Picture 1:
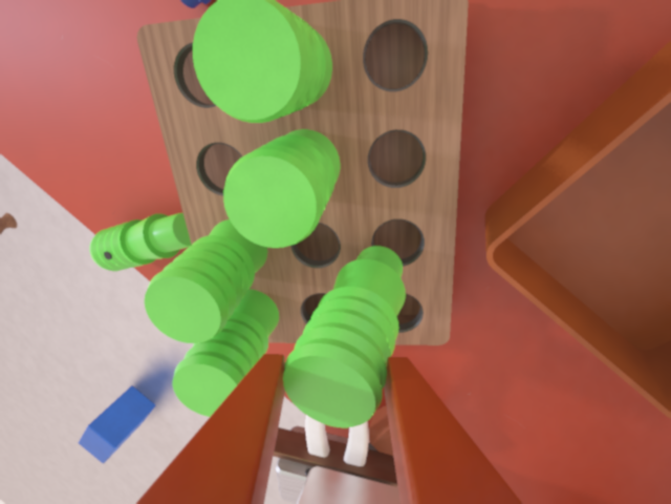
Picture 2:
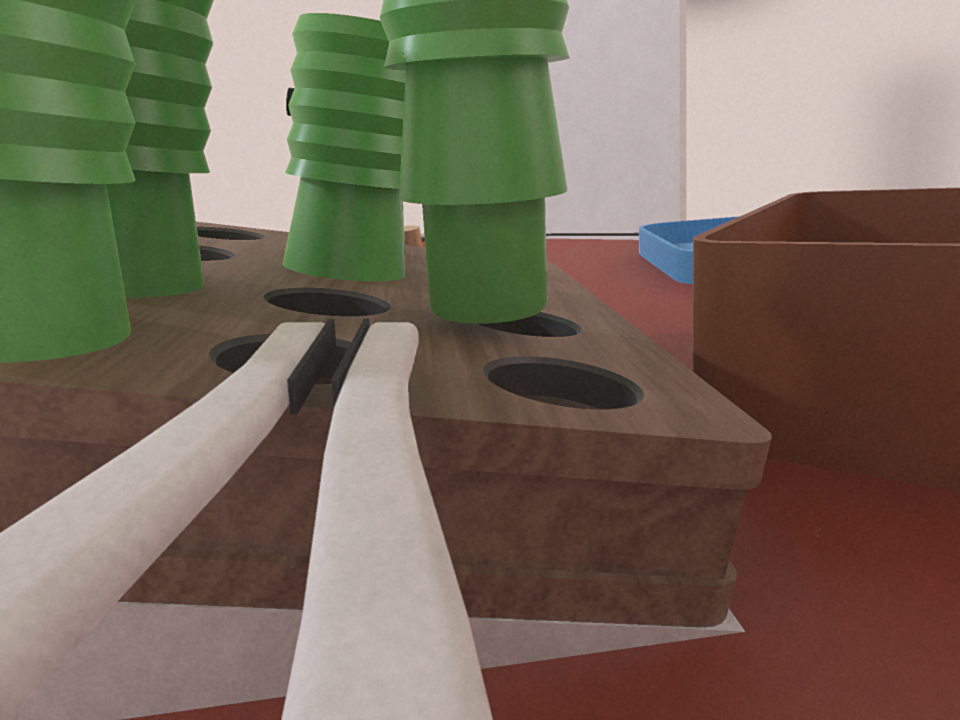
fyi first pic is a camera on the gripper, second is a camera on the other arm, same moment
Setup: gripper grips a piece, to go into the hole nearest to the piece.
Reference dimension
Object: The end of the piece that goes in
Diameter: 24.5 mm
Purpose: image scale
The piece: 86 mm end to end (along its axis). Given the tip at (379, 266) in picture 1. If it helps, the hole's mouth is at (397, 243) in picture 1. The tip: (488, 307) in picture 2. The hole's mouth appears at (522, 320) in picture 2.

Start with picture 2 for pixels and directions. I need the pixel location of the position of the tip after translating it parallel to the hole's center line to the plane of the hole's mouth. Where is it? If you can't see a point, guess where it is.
(486, 327)
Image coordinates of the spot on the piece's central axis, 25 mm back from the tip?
(482, 185)
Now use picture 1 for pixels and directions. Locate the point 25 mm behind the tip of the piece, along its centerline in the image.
(368, 292)
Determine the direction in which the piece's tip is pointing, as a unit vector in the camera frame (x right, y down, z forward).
[0.30, -0.46, 0.84]
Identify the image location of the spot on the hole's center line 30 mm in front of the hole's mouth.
(399, 270)
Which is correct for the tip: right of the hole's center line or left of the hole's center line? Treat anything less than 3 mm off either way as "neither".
left
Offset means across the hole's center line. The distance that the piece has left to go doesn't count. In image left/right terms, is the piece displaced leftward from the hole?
Yes
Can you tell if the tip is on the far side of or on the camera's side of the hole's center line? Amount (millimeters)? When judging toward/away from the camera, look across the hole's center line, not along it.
10.8 mm to the far side
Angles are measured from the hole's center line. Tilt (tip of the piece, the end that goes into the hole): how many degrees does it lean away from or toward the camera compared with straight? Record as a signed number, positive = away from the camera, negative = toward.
-3°
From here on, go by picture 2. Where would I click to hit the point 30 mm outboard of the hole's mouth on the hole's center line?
(542, 186)
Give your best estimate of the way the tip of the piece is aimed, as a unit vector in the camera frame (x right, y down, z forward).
[0.05, 0.95, 0.32]
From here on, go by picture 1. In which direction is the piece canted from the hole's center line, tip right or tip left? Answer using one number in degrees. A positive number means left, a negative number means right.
-10
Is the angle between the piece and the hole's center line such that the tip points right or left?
right
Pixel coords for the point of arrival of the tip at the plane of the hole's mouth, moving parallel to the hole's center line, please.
(379, 262)
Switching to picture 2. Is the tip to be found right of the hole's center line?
no
